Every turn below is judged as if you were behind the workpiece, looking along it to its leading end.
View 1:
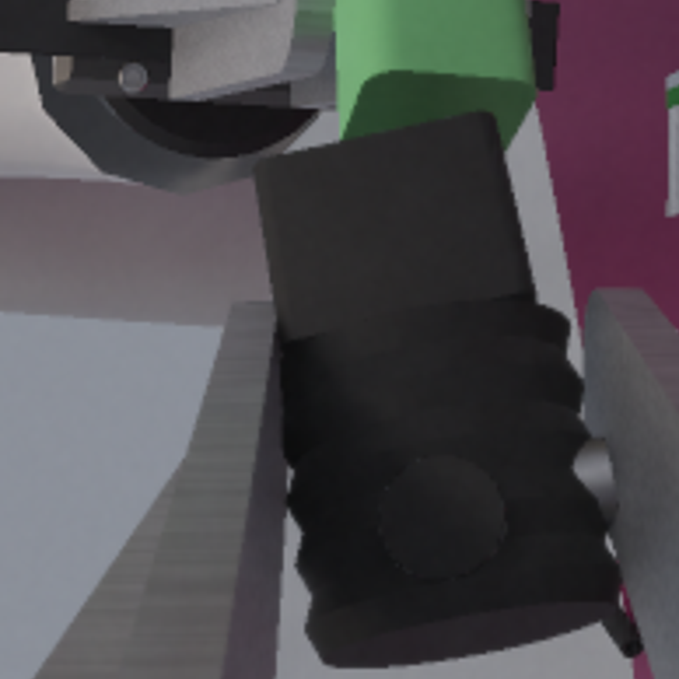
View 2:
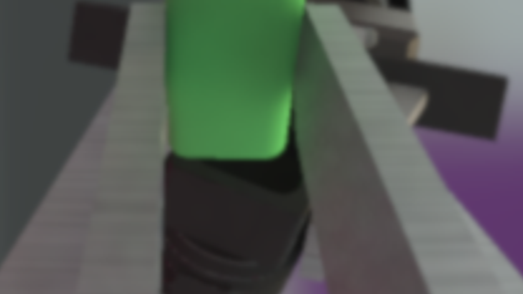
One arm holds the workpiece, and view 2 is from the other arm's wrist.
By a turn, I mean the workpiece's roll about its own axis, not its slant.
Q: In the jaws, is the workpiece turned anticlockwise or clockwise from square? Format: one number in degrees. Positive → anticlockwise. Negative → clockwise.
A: 7.8
